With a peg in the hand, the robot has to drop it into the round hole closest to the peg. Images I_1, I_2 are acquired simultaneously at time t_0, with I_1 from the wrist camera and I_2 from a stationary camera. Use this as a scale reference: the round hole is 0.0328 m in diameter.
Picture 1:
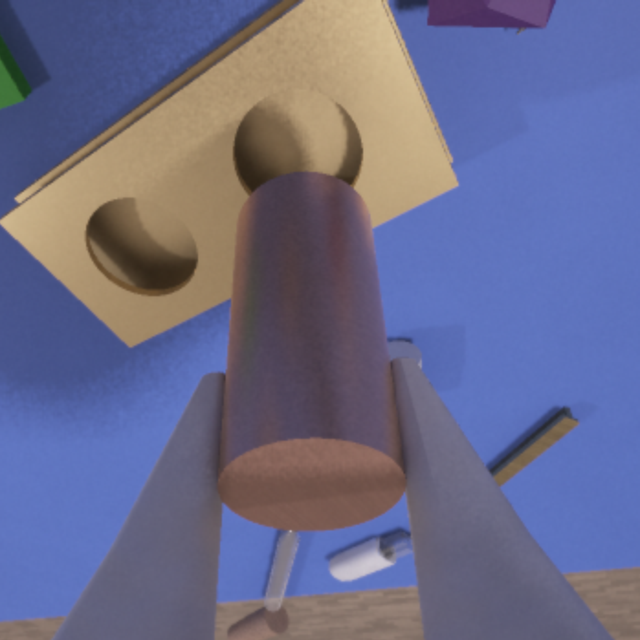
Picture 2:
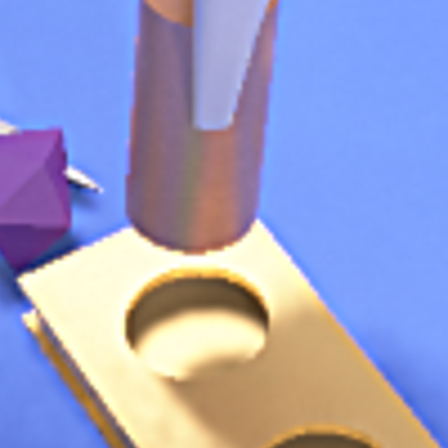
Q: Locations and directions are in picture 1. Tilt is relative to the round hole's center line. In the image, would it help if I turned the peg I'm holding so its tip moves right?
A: Yes
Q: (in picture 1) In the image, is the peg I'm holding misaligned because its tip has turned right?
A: No
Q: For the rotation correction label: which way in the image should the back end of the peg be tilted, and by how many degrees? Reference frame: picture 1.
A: Left, 4°
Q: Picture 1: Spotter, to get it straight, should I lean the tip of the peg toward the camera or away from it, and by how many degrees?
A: Away from the camera, 5°
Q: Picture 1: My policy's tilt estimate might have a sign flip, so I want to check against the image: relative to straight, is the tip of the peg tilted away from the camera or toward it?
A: The tip is tilted toward the camera.
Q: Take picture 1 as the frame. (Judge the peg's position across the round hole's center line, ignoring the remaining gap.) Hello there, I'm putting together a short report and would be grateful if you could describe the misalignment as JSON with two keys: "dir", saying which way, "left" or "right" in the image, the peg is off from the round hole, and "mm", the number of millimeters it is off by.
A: {"dir": "right", "mm": 3}
